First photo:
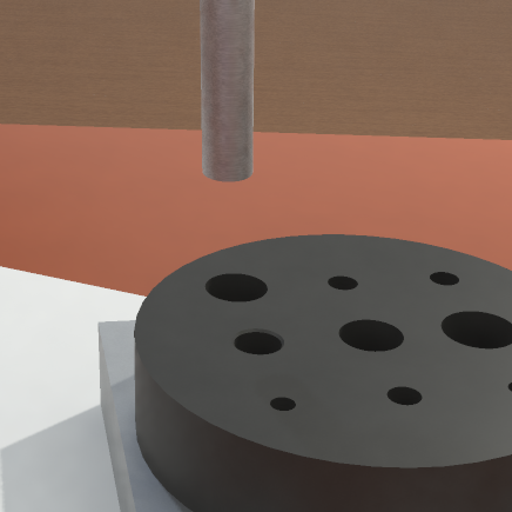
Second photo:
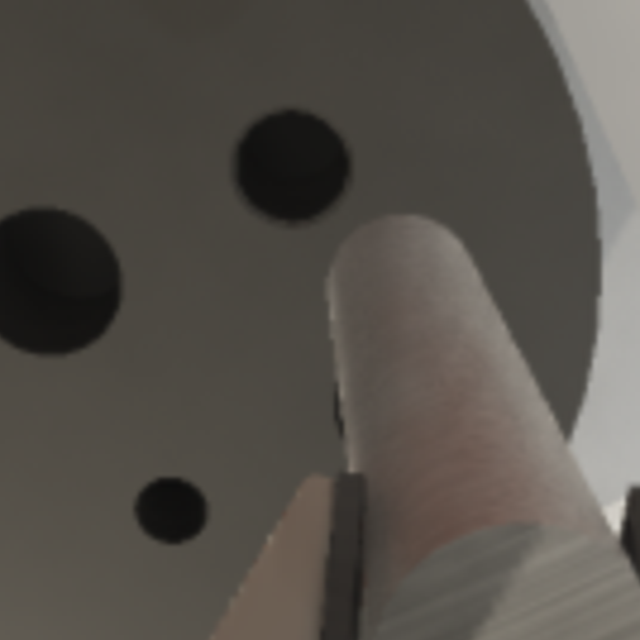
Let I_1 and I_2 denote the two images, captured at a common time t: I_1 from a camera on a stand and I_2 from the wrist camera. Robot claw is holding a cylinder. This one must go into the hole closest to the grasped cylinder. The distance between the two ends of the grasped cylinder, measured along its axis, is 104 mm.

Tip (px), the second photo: [401, 287]
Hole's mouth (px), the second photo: [291, 167]
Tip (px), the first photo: [227, 171]
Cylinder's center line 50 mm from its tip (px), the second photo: [438, 406]
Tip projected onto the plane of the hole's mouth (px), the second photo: [379, 171]
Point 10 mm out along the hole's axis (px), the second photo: [291, 179]

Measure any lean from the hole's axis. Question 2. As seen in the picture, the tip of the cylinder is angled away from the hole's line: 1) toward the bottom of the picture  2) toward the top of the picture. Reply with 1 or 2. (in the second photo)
1

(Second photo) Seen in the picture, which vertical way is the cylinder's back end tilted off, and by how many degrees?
Up, 2.2°
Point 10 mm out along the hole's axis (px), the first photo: [259, 320]

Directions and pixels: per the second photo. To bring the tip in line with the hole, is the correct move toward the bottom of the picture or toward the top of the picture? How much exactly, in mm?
Up, 1.0 mm

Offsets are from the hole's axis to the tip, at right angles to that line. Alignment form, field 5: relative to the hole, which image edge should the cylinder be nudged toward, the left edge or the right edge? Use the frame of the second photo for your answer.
Left edge

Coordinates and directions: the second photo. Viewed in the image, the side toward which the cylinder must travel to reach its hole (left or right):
Left
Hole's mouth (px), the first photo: [258, 341]
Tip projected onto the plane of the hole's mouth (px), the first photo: [222, 334]
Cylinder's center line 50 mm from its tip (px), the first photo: [227, 43]
